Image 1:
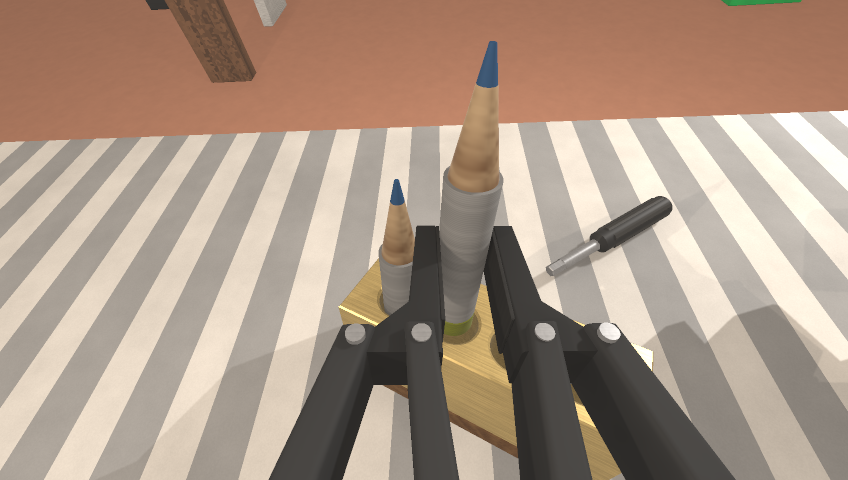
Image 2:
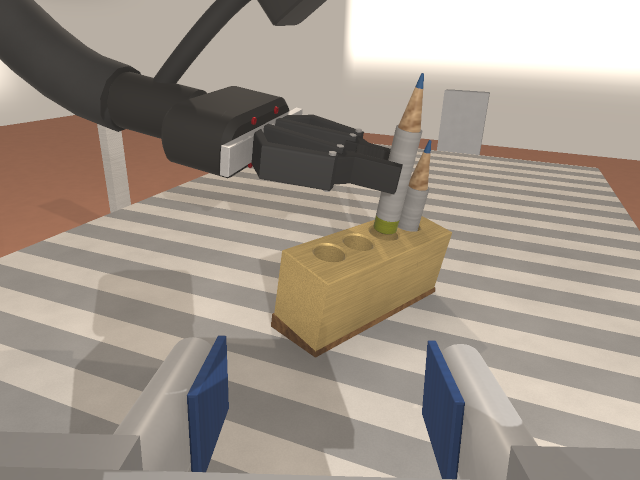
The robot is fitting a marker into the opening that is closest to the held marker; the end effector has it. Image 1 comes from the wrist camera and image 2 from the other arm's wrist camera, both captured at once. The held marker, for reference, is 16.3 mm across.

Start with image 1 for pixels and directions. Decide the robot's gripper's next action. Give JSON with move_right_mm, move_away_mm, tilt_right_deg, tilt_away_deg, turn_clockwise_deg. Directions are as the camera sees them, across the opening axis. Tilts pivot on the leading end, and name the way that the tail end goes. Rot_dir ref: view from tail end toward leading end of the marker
{"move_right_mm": 1.4, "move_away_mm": 0.6, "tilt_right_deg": 0, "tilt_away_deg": 0, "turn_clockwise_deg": 0}
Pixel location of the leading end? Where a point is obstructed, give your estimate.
x=452, y=319
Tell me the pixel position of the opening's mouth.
x=455, y=321
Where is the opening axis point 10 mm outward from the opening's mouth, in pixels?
x=457, y=307
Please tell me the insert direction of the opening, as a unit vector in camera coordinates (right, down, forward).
[-0.02, 0.71, 0.70]
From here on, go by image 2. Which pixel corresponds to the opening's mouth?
x=384, y=232
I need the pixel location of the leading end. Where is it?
x=384, y=229
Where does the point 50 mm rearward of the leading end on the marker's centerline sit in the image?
x=401, y=160
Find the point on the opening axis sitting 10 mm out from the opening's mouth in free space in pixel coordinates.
x=387, y=219
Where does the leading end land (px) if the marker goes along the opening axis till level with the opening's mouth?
x=384, y=231
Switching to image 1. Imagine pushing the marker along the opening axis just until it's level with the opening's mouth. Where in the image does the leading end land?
x=451, y=321
